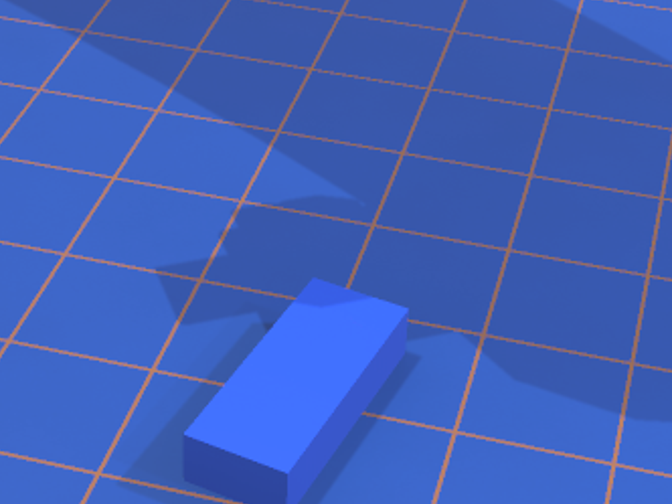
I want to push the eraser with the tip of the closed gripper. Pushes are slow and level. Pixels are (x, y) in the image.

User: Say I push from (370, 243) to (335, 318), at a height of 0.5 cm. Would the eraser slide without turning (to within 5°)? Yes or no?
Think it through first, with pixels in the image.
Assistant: In the image, it goes mostly down.
The center of mass is at (300, 391).
The push's line passes through the center of mass.
Pushing down, through the center of mass, slides it with almost no turn.
Answer: Yes
